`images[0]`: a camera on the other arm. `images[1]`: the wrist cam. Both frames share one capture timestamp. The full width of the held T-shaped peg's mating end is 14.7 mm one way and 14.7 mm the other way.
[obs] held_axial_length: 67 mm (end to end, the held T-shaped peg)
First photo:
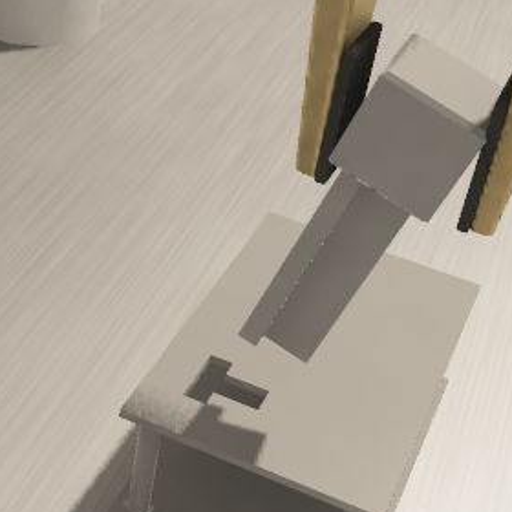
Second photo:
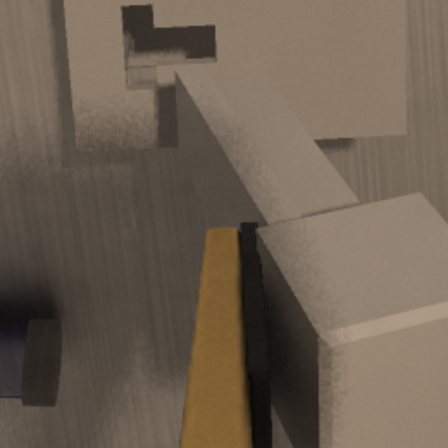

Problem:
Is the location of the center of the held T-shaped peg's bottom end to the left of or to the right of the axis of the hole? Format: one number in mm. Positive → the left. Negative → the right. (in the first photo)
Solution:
-8.1

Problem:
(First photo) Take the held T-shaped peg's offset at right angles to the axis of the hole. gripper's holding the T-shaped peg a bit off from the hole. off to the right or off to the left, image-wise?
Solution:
to the right

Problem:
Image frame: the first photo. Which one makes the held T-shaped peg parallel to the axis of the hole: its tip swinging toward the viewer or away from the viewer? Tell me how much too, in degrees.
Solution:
Toward, 3°

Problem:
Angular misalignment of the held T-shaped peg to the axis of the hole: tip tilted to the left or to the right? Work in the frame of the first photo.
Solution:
Left

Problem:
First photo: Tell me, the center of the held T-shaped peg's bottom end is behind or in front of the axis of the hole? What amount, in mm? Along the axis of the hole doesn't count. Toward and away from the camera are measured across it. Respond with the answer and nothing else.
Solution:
In front, 3.0 mm

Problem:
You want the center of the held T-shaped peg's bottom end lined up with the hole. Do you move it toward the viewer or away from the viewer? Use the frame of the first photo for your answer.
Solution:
Away

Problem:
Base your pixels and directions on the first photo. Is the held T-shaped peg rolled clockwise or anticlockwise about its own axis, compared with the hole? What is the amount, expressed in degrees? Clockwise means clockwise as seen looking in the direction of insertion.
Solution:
Clockwise, 1°
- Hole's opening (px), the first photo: [230, 387]
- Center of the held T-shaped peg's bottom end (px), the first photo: [280, 335]
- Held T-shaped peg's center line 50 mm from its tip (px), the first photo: [400, 155]
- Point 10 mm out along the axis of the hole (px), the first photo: [237, 352]
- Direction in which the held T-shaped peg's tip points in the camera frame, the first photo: [-0.37, 0.69, 0.62]
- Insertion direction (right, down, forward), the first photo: [-0.12, 0.81, 0.57]
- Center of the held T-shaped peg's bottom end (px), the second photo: [222, 104]
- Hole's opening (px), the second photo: [169, 46]
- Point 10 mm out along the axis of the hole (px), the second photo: [168, 73]
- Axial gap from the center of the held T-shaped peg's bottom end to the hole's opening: 19.1 mm
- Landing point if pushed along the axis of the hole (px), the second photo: [220, 49]
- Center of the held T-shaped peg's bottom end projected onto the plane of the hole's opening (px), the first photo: [265, 404]

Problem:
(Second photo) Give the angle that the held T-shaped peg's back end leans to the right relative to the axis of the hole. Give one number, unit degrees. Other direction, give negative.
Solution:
+16

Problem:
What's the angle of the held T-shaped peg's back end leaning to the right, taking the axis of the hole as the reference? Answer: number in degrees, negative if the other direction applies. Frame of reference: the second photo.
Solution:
+16

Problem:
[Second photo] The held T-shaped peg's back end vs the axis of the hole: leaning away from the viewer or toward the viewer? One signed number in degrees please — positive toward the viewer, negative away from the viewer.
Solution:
+1

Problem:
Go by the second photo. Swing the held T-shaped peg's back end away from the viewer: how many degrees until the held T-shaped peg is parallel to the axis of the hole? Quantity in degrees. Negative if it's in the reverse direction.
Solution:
+1
